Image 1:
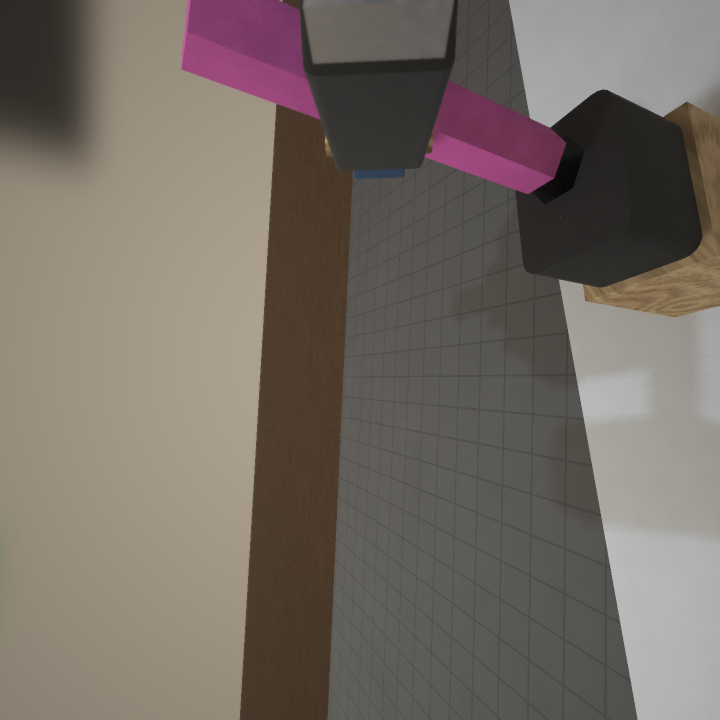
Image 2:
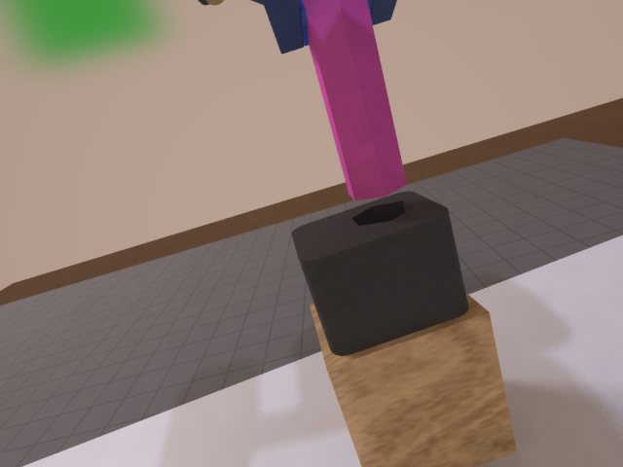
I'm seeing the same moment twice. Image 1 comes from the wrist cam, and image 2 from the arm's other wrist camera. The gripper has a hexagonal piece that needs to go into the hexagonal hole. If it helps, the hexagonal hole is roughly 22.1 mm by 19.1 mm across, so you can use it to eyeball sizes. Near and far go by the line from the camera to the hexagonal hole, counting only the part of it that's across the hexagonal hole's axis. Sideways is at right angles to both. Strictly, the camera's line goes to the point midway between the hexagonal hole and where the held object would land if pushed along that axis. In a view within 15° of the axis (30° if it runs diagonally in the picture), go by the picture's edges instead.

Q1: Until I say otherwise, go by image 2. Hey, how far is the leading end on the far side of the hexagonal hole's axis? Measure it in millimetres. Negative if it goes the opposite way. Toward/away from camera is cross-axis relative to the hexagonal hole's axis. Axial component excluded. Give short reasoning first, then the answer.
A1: Image 2: leading end at (376, 189), hexagonal hole at (381, 212)
Image 1: leading end at (538, 161), hexagonal hole at (555, 170)
Let g be the gap along the axis, d the offset away from image 2's camera, and s the offset to the right in image 2
s ≈ 0.5 mm
In image 2 it looks 7.9 mm out along the axis: 0.95 g + 0.3 d = 7.9
In image 1 it looks -0.9 mm across the axis (down is positive): 0.54 d - 0.84 s = -0.9
Solving: g = 8.6 mm, d = -0.9 mm
=> -0.9
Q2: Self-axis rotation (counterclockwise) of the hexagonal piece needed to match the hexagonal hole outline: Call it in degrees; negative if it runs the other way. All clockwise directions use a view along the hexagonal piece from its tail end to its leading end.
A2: +2
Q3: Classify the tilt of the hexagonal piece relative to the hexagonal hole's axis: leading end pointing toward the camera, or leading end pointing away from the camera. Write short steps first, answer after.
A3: If it were straight, the hexagonal piece would be seen about 76° from end-on
It's seen about 74° from end-on
Its tail end leans 76 - 74 = 2° toward the camera, so its leading end points away from the camera
=> Away
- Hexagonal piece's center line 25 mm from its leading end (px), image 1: (479, 137)
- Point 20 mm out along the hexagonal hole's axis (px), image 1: (509, 155)
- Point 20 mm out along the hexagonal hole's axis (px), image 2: (366, 156)
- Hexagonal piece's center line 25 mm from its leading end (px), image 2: (358, 115)
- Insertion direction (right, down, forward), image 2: [0.30, 0.91, 0.30]
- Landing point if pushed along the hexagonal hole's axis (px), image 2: (383, 213)
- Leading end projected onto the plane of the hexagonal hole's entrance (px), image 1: (557, 168)
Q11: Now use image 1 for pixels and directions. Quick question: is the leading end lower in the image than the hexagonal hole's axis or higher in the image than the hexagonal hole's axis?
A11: Higher
